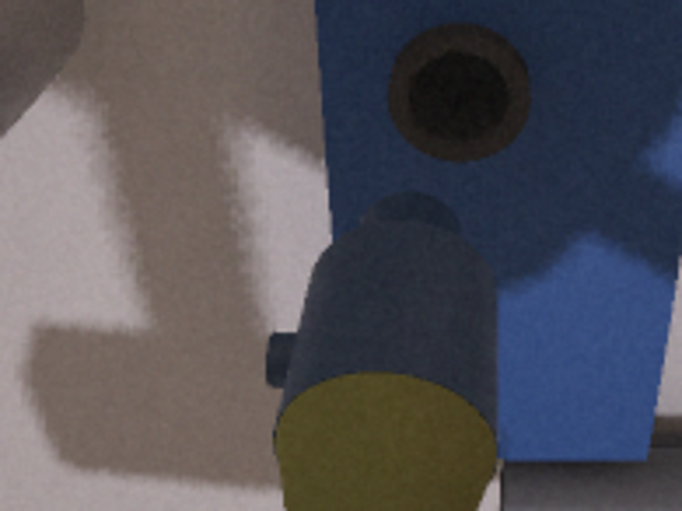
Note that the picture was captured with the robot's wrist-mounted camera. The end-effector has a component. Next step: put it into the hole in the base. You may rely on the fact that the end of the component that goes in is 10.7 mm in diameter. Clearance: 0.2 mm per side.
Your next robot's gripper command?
Move the component 0.0036 m right and 0.0070 m towards the camera. Then push it straight in.
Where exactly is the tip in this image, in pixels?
(411, 231)
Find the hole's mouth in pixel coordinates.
(459, 100)
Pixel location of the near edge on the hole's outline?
(463, 55)
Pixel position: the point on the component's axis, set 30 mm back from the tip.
(385, 451)
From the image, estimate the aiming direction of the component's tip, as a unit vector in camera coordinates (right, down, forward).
[0.06, -0.50, 0.86]
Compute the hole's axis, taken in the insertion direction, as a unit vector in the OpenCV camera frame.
[0.07, -0.50, 0.86]
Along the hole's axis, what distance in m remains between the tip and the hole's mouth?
0.0158 m
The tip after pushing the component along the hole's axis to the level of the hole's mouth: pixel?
(421, 152)
